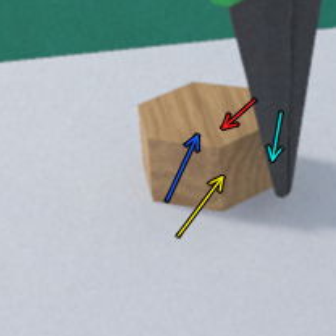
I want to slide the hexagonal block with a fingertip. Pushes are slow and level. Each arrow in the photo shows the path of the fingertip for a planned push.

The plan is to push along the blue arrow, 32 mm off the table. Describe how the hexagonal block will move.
It slides along with almost no turn.
